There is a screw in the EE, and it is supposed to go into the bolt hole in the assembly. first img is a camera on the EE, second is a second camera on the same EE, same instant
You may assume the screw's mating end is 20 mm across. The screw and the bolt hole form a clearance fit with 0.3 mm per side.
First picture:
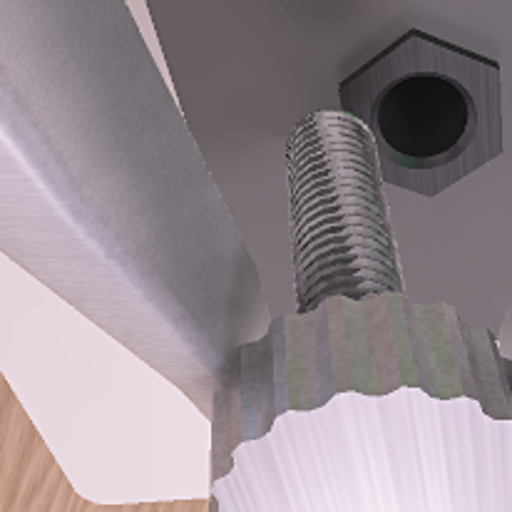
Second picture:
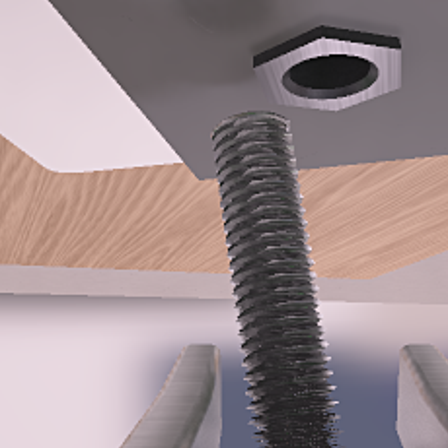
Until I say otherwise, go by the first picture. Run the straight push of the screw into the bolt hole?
Not yet. Swing the screw's rear end 6° left and 4° away from the camera, pivoting on its tip. Shift the screw 0.0204 m right and 0.0018 m away from the camera. Then guide it straight in.
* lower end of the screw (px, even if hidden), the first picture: (330, 150)
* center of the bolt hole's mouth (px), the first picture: (423, 122)
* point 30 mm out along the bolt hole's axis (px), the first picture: (428, 203)
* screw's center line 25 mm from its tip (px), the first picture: (339, 215)
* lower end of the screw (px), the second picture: (250, 129)
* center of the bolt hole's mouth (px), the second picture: (330, 78)
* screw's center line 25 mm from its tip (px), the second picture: (264, 224)
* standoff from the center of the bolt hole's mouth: 0.0133 m
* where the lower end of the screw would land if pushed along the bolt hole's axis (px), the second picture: (248, 79)
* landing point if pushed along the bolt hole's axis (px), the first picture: (332, 116)

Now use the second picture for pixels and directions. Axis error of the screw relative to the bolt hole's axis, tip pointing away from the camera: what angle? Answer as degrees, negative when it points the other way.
4

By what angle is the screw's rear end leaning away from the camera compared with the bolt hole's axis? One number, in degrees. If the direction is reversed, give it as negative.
-4

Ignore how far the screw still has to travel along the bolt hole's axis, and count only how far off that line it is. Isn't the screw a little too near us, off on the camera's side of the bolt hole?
Yes

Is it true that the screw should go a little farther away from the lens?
Yes
